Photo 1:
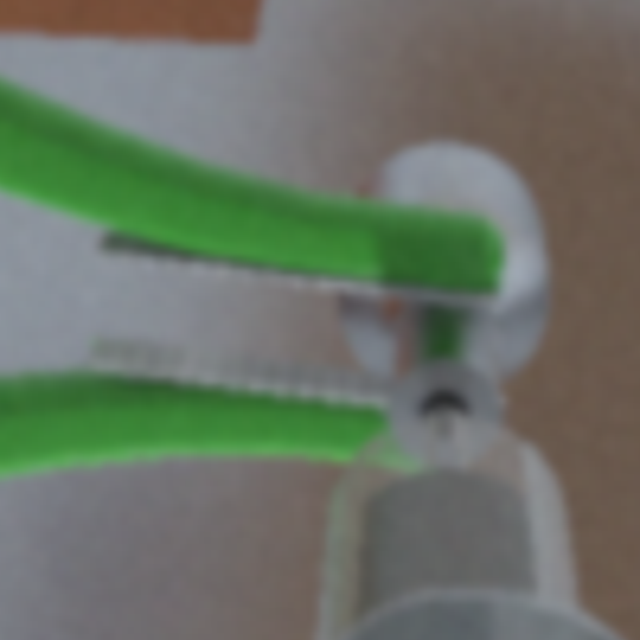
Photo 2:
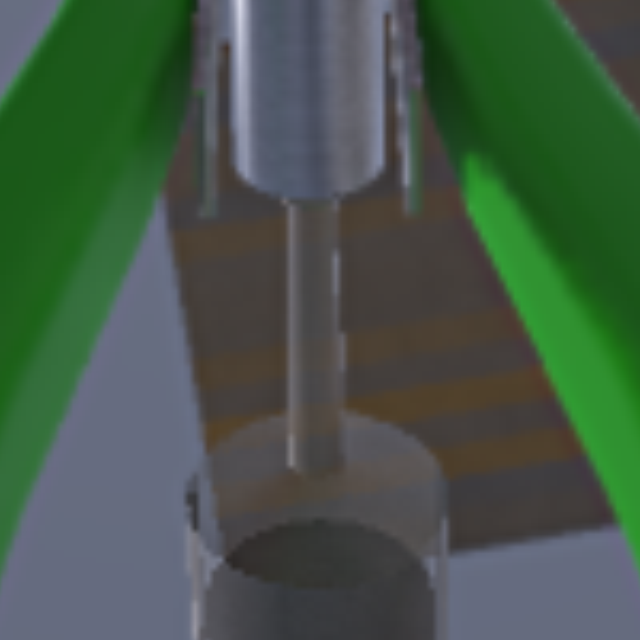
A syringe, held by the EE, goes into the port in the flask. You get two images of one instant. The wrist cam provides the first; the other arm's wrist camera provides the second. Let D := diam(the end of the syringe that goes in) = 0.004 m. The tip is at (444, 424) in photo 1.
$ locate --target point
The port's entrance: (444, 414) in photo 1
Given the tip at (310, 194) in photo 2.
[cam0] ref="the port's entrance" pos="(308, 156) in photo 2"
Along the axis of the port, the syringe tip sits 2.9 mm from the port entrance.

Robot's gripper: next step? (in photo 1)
It's lined up and straight, so guide it straight in.
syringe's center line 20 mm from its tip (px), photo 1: (446, 507)
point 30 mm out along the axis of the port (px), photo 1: (446, 541)
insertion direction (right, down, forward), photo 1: [0.02, -0.42, 0.91]
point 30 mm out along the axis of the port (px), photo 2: (317, 524)
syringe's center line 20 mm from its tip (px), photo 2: (316, 441)
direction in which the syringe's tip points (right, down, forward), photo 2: [-0.03, -0.91, -0.41]
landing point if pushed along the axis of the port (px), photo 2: (309, 156)
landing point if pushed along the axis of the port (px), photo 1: (444, 413)
